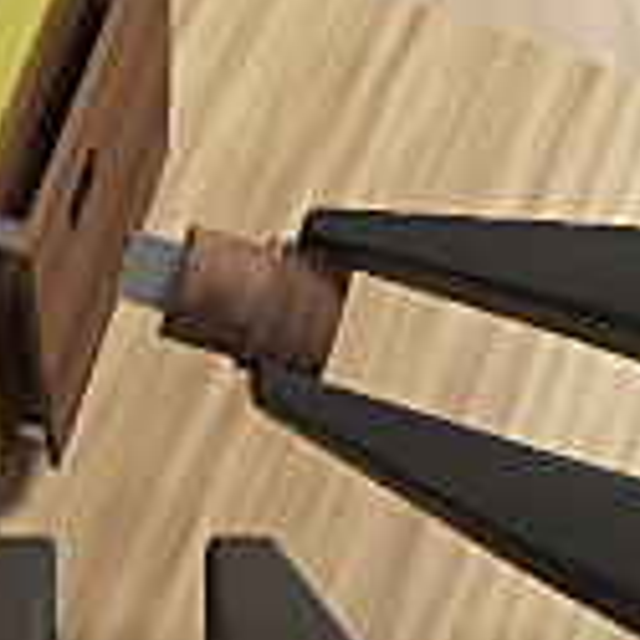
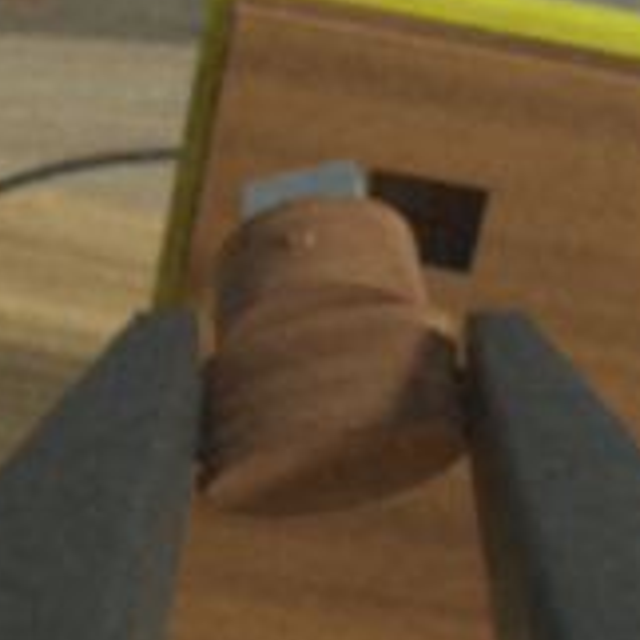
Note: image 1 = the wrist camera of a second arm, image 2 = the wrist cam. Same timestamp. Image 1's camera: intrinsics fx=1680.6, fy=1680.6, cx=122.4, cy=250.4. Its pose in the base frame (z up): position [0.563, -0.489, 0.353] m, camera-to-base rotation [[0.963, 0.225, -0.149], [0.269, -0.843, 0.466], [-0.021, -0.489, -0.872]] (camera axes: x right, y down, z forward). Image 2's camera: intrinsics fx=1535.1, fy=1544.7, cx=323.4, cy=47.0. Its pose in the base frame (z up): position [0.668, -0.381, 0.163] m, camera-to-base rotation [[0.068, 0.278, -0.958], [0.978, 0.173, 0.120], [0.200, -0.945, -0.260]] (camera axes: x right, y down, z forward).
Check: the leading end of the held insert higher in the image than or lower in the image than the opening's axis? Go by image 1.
Lower
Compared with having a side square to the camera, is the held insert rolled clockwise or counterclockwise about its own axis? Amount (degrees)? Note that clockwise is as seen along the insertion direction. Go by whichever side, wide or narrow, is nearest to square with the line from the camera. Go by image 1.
Hard to tell from this view: probably between 7.0° clockwise and 28.0° counterclockwise. I'd look again from closer, or from another side.
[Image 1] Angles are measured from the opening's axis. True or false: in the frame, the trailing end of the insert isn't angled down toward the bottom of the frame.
False
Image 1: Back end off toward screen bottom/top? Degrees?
Toward screen bottom, 2.4°
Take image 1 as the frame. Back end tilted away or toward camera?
away
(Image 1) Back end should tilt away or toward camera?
toward
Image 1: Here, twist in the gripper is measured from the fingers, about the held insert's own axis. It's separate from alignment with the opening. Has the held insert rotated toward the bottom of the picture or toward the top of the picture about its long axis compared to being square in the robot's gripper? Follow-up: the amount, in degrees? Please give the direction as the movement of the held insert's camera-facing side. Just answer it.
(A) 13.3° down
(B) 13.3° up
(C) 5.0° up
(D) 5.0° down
A
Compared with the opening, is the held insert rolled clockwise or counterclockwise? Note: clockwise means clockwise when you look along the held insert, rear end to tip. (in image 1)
Counterclockwise
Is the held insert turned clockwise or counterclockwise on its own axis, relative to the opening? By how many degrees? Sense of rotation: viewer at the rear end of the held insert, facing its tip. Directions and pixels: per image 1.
25.7° counterclockwise
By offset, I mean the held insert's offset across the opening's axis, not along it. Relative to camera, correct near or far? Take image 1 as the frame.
Far
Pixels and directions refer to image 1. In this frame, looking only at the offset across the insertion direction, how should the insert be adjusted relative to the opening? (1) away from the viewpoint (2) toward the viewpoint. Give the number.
1
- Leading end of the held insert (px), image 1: (119, 262)
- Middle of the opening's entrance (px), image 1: (82, 191)
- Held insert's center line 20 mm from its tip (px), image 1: (233, 297)
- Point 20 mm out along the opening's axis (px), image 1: (192, 219)
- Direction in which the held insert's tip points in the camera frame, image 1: [-0.95, -0.29, -0.08]
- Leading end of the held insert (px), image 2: (308, 201)
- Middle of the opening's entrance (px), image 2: (421, 222)
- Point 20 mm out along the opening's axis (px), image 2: (441, 300)
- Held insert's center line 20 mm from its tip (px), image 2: (321, 328)
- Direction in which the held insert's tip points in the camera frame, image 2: [-0.07, -0.49, 0.87]
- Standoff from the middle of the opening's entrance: 11.2 mm
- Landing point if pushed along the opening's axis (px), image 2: (304, 163)
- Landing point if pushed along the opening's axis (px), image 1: (55, 246)
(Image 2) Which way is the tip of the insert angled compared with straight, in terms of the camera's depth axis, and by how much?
Toward the camera, 13.9°
